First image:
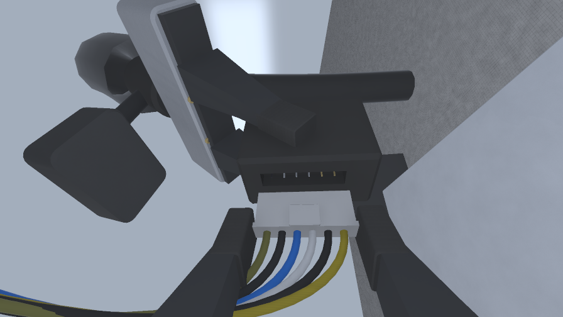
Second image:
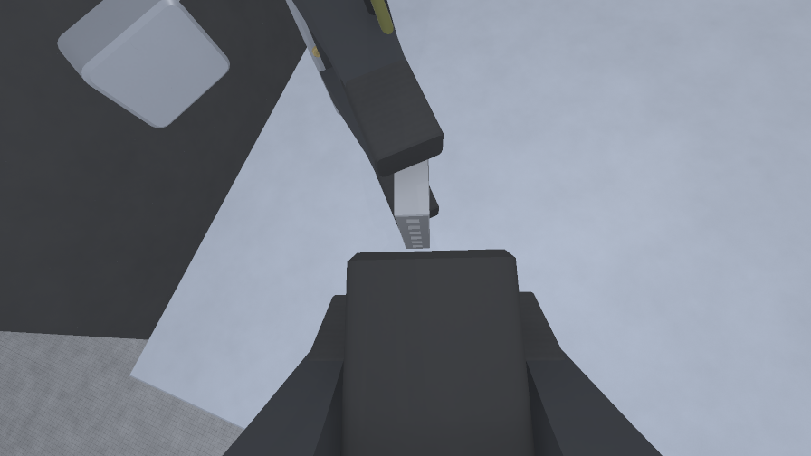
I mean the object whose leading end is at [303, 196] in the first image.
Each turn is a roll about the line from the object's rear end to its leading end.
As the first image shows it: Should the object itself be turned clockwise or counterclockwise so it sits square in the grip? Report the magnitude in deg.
0°
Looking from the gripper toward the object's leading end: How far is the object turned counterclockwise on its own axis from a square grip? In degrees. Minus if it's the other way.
0
